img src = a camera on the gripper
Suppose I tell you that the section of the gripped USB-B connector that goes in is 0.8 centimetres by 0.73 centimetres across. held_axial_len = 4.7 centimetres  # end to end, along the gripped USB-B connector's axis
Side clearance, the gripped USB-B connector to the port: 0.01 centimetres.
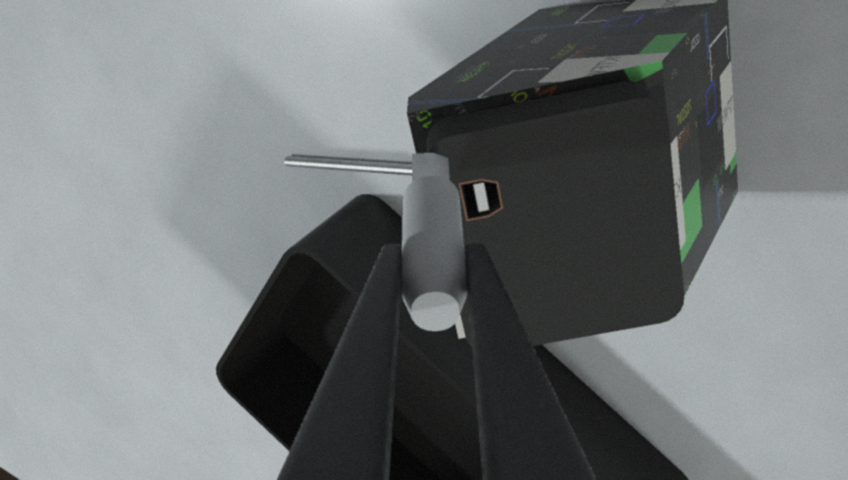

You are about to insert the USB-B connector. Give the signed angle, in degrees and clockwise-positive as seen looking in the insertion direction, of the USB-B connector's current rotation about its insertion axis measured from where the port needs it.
+11°
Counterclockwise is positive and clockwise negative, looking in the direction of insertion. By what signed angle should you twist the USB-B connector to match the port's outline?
+11°
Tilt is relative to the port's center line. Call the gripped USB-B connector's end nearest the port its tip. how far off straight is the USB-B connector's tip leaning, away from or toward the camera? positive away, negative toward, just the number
-8°
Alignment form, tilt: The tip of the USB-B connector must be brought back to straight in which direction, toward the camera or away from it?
The tip must be brought back 8° away from the camera.
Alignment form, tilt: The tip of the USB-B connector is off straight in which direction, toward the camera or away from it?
The tip is off straight by 8° toward the camera.
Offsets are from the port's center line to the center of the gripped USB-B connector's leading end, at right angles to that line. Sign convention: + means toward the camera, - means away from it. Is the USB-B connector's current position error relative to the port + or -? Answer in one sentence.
The error is +.
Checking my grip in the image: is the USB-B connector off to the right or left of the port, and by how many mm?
Left, 10 mm
